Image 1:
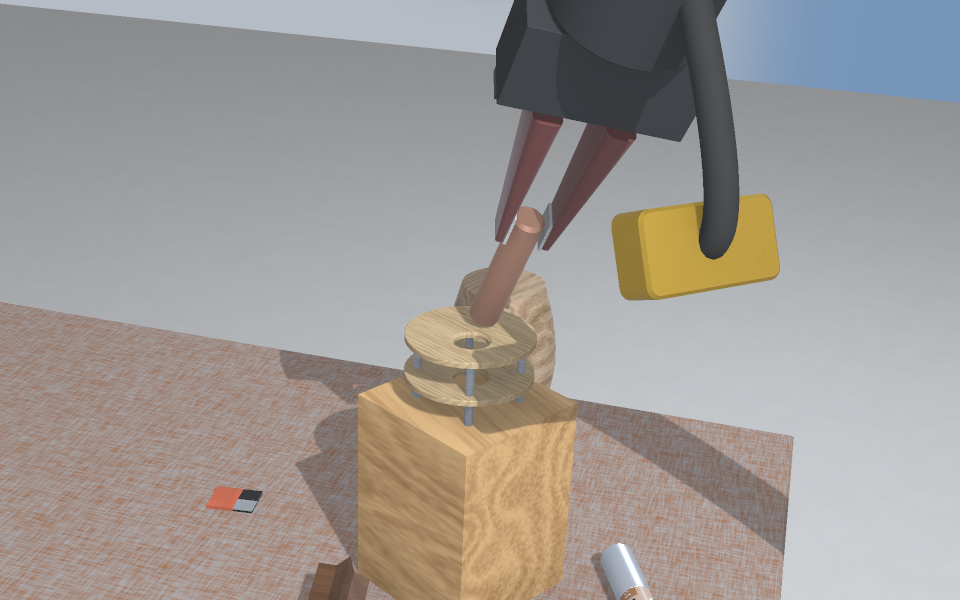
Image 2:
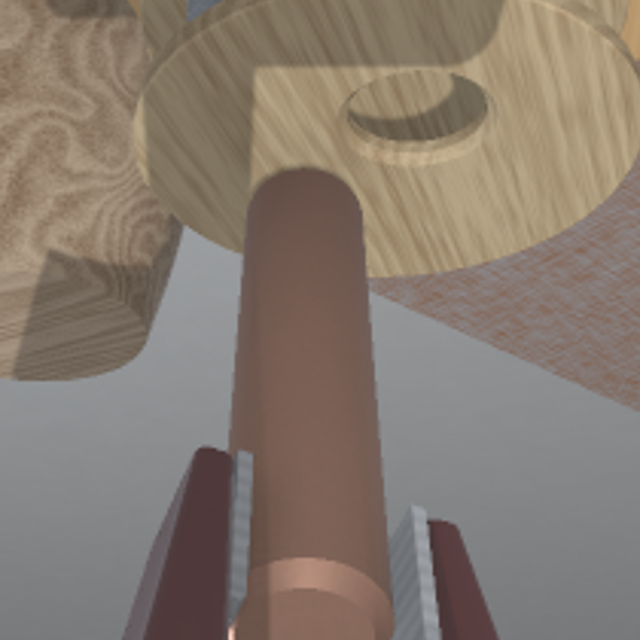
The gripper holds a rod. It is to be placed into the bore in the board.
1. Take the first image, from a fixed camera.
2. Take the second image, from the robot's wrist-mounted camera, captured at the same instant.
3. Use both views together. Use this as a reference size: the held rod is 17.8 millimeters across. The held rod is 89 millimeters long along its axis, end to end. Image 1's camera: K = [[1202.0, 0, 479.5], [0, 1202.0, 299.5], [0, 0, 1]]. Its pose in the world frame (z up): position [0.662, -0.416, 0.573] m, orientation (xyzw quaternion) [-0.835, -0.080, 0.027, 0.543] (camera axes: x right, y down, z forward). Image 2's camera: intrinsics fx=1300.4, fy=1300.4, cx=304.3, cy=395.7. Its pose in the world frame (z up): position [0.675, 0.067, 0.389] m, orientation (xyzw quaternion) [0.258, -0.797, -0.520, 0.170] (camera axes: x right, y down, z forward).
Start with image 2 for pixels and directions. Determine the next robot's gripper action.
Swing the rod's back end 31° away from the camera, pivoting on its leading end. Move the rod 17 mm right and 17 mm towards the camera. Then guide it straight in.
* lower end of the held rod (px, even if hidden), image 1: [483, 315]
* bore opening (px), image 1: [471, 340]
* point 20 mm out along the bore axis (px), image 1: [472, 307]
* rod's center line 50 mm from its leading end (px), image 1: [508, 262]
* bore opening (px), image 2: [417, 120]
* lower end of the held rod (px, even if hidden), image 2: [304, 215]
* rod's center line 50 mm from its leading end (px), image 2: [304, 405]
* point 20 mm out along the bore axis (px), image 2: [422, 242]
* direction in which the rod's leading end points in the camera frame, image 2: [0.00, -0.58, 0.82]
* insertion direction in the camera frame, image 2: [0.00, -0.92, 0.40]
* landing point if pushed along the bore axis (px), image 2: [304, 188]
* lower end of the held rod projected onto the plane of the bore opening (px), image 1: [483, 323]
